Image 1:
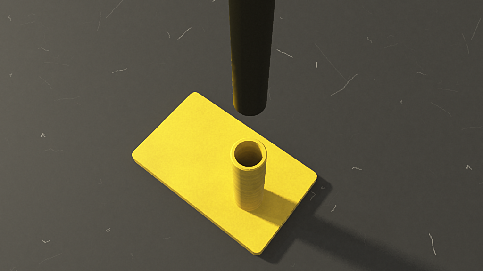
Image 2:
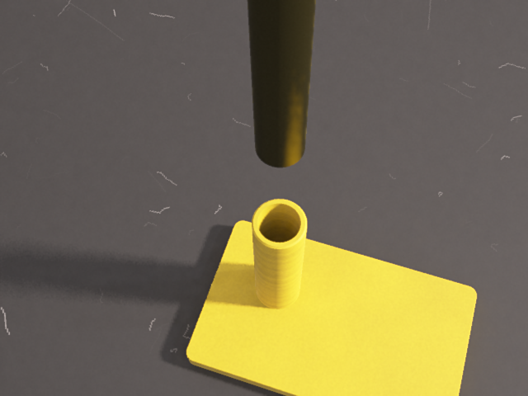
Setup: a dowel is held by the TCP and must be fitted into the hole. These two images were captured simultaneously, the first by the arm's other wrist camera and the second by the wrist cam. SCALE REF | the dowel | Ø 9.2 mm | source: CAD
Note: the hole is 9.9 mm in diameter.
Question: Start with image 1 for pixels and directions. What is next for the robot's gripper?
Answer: It's lined up and straight, so slide it straight in.
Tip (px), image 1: (249, 101)
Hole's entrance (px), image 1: (248, 153)
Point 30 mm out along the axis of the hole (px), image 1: (249, 107)
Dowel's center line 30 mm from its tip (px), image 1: (251, 26)
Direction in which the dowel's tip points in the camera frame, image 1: [0.01, 0.46, 0.89]
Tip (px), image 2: (280, 146)
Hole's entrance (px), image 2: (279, 222)
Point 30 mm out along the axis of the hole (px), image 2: (280, 152)
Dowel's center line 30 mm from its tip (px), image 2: (281, 31)
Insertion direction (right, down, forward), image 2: [0.01, 0.47, 0.88]
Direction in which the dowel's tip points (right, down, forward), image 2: [0.02, 0.47, 0.88]
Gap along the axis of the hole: 32.6 mm
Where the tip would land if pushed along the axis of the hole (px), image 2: (278, 223)
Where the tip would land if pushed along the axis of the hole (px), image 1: (249, 153)
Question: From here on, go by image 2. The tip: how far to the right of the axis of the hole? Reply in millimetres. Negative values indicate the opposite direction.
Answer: -0.1
